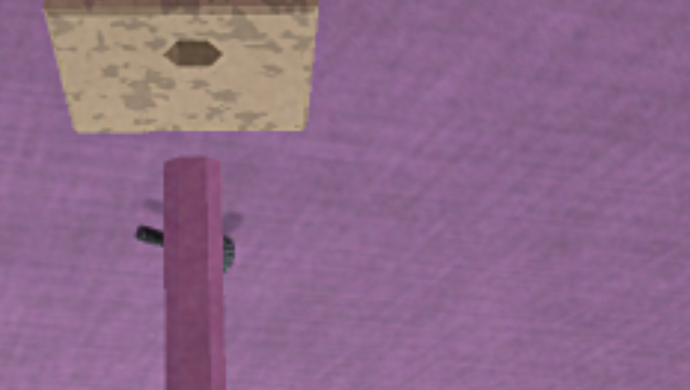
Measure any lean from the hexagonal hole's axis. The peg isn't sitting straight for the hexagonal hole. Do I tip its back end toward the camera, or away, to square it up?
Toward
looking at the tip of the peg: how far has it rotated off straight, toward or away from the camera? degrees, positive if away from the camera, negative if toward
-13°
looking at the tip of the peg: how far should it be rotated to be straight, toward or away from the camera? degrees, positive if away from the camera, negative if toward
+13°
